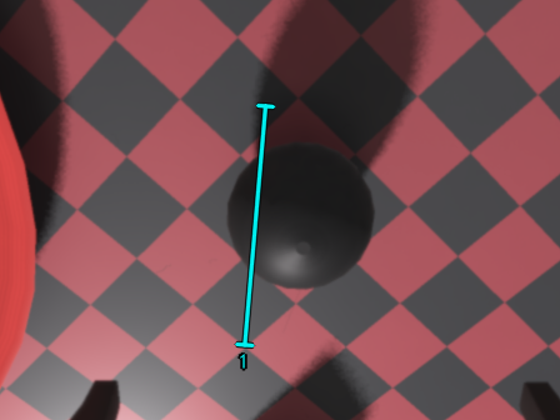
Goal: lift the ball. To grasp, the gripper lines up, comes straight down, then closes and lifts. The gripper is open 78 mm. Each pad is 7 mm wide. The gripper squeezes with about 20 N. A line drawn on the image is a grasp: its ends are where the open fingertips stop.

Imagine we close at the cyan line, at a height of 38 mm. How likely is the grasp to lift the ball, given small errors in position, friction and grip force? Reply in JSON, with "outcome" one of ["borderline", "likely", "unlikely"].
{"outcome": "unlikely"}
